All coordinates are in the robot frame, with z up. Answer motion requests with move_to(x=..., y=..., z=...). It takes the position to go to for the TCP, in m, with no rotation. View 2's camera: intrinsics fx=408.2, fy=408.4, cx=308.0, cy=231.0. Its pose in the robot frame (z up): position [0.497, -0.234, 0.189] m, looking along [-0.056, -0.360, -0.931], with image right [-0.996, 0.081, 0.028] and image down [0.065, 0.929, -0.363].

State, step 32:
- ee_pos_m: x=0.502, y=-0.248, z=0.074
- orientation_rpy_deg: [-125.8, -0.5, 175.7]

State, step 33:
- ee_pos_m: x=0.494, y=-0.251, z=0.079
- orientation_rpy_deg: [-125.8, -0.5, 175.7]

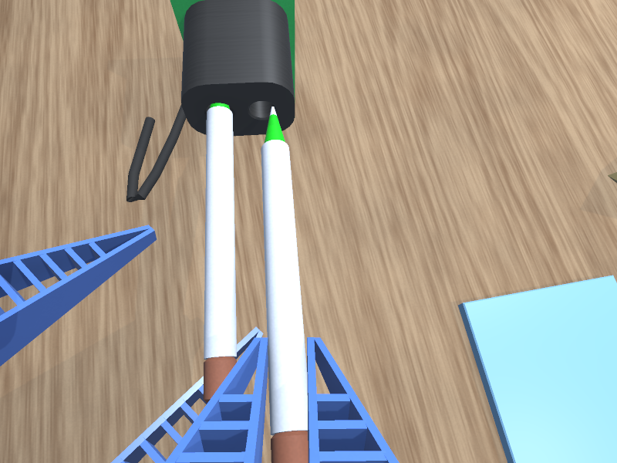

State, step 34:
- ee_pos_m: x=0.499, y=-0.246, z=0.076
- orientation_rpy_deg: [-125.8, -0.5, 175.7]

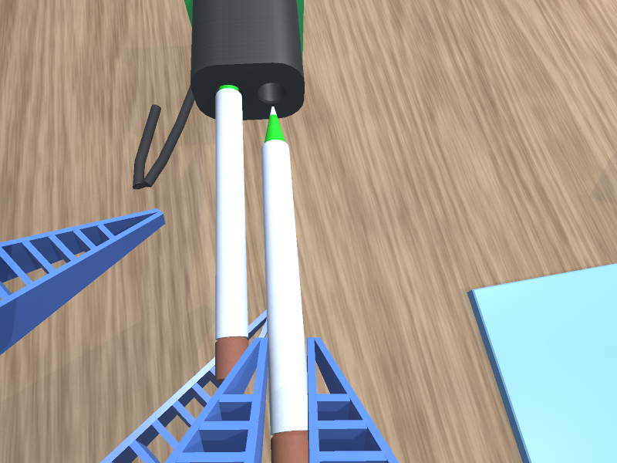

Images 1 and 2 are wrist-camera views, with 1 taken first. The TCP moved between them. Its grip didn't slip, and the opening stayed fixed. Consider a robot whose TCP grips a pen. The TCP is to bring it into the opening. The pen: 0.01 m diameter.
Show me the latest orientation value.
[-125.8, -0.5, 175.7]
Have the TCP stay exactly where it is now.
move_to(x=0.499, y=-0.246, z=0.076)
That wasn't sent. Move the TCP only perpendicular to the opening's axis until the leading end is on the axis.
move_to(x=0.499, y=-0.246, z=0.076)
